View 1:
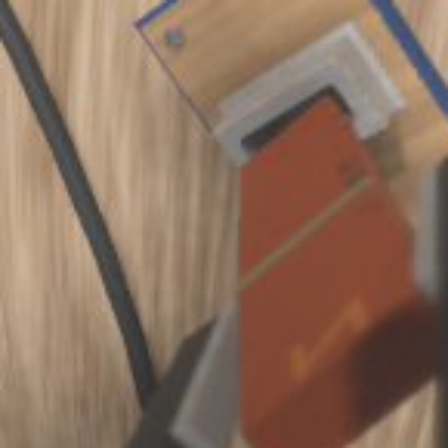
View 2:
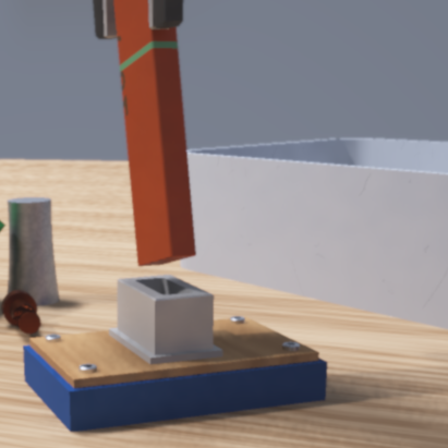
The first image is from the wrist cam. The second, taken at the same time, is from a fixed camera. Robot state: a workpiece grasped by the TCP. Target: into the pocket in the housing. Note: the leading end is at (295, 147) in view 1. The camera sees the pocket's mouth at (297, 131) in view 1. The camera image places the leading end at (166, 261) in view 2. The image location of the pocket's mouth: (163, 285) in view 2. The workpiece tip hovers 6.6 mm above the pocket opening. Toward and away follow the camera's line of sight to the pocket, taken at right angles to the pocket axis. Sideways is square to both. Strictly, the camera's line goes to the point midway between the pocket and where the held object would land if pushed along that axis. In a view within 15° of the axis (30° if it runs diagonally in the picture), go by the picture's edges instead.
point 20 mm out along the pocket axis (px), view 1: (276, 174)
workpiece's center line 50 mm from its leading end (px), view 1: (319, 244)
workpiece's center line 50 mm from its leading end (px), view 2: (149, 74)
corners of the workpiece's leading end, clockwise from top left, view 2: (136, 266), (170, 257), (197, 255), (161, 265)
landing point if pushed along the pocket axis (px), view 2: (166, 285)
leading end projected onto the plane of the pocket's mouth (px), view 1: (301, 134)

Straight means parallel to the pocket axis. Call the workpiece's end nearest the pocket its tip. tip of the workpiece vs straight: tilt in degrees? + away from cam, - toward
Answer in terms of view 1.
+14°

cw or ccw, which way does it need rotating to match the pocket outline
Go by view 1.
cw

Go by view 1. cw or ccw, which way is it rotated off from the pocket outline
ccw

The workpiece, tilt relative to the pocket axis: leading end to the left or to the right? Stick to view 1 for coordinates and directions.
left

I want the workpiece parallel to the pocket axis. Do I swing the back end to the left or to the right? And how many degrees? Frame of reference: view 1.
left, 9°

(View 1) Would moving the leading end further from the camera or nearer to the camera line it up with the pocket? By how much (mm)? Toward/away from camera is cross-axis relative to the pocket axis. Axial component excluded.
nearer, 0.1 mm
